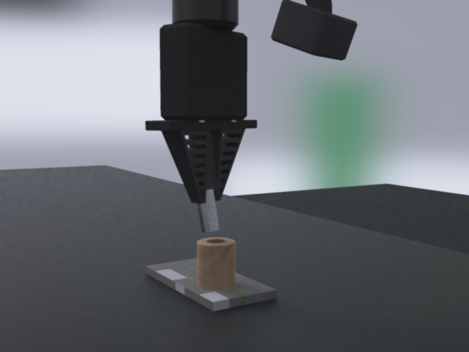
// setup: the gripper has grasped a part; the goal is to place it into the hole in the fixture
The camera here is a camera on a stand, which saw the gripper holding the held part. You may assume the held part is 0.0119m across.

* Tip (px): (210, 231)
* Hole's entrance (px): (216, 241)
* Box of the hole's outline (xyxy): [206, 239, 226, 243]
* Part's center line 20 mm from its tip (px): (206, 200)
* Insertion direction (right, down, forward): [0.00, 0.99, 0.10]
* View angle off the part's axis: 87 degrees
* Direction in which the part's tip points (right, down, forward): [0.15, 0.99, -0.03]
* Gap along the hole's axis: 6.6 mm
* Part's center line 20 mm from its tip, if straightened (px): (210, 200)
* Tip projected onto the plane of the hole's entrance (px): (210, 240)

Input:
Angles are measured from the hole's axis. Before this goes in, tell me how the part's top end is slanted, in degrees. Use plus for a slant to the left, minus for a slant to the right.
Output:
+8°

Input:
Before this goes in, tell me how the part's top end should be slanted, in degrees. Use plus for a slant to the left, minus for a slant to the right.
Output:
-8°

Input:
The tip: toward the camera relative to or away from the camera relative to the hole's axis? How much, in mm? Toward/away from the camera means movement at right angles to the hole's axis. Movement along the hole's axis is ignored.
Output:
Can't tell exactly from this view: probably between 3.0 mm toward and 10.0 mm away. A closer look or another angle would help.

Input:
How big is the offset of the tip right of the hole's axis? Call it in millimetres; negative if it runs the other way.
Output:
-3.6

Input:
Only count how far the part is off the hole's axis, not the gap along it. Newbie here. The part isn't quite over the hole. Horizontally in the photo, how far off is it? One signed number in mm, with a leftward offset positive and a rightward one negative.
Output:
+3.6 mm

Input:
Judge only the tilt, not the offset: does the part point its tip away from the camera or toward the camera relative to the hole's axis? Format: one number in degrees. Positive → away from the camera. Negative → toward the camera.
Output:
-8

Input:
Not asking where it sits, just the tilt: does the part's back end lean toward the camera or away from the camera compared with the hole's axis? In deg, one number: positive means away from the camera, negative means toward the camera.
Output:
8
